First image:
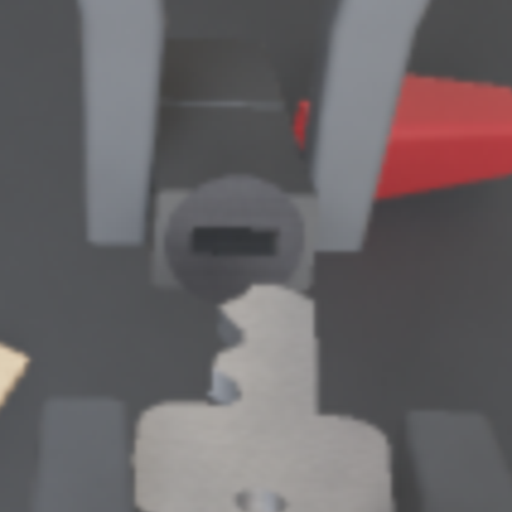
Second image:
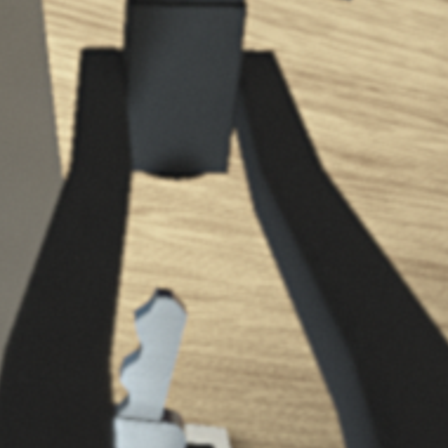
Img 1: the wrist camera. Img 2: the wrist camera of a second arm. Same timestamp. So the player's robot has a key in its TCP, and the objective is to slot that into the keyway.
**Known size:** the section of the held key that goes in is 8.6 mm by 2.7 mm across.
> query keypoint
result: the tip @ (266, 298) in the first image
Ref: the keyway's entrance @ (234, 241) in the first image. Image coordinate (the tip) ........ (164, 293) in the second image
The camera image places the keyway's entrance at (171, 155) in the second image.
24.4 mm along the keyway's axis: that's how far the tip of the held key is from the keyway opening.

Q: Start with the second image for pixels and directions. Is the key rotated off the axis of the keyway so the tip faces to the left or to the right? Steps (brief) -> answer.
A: Tip at (164, 293)
30 mm back along its center line: (132, 423)
If it were straight, that would be at (152, 424)
The difference has a component of 20.2 px to the left
At about 5.64 px/mm, that's 20.2 / 5.64 = 3.6 mm
Its back end leans asin(3.6 / 30) = 7° that way, so its tip points to the right
Answer: right
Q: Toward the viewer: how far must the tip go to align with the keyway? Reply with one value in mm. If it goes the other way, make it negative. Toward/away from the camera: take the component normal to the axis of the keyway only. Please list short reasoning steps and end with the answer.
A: The second image: tip at (164, 293), keyway at (171, 155)
The first image: tip at (266, 298), keyway at (234, 241)
Let g be the gap along the axis, d the offset away from the second image's camera, and s the offset to the right in the second image
s ≈ 0.9 mm
In the second image it looks 22.9 mm out along the axis: 0.85 g - 0.53 d = 22.9
In the first image it looks 5.9 mm out along the axis: 0.39 g + 0.91 d + 0.14 s = 5.9
Solving: g = 24.4 mm, d = -4.1 mm
Answer: -4.1
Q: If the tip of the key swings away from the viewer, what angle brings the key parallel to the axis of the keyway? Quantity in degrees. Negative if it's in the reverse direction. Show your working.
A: Tip at (164, 293)
30 mm back along its center line: (132, 423)
If it were straight, that would be at (152, 424)
The difference has a component of 2.8 px toward the viewer
At about 4.29 px/mm, that's 2.8 / 4.29 = 0.7 mm
Its back end leans asin(0.7 / 30) = 1° that way, so its tip points away from the viewer
Answer: -1
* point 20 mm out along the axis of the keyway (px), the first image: (254, 320)
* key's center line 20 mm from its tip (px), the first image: (262, 391)
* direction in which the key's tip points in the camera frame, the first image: [0.16, -0.43, 0.89]
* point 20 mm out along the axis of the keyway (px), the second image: (162, 255)
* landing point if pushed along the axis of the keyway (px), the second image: (175, 169)
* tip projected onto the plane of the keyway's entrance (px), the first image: (240, 204)
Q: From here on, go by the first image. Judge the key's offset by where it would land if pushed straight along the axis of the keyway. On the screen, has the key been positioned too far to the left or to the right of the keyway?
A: It has been positioned too far to the right.
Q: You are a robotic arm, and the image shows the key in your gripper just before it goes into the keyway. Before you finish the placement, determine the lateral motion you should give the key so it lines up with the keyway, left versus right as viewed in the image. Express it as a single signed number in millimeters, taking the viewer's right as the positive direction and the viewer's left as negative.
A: -1.6 mm
